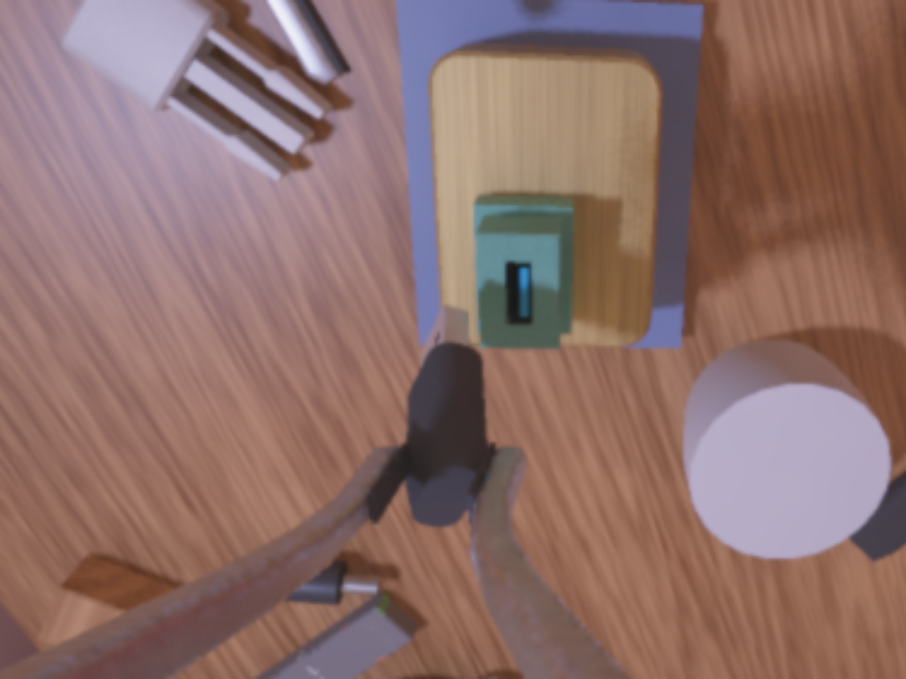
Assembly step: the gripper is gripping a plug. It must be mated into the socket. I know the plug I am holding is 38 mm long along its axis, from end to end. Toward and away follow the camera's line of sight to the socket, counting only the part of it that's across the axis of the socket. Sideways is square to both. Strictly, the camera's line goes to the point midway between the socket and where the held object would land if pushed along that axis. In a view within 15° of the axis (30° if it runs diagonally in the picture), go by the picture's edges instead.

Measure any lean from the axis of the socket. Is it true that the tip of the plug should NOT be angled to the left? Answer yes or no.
yes
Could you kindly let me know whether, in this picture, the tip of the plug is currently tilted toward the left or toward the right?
The tip is tilted toward the left.
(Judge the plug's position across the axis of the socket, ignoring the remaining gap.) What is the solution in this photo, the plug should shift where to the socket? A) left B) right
B
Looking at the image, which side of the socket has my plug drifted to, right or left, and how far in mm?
Left, 10.6 mm
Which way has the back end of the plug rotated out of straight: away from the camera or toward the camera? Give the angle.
Away from the camera, 15°
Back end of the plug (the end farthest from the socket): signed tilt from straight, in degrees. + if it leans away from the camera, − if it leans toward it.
15°
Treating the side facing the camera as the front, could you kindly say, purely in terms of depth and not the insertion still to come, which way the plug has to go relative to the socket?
Toward the front
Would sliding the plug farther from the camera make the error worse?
Yes
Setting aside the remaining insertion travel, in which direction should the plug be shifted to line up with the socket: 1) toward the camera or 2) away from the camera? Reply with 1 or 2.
1
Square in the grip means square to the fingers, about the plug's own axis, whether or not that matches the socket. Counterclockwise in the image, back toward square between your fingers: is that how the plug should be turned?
Yes
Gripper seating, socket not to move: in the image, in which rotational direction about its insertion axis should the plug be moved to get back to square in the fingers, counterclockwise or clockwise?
Counterclockwise
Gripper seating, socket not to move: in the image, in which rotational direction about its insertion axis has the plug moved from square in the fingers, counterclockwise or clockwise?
Clockwise
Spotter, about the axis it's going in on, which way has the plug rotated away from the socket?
Clockwise
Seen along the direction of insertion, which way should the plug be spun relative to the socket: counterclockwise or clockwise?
It should be spun counterclockwise.
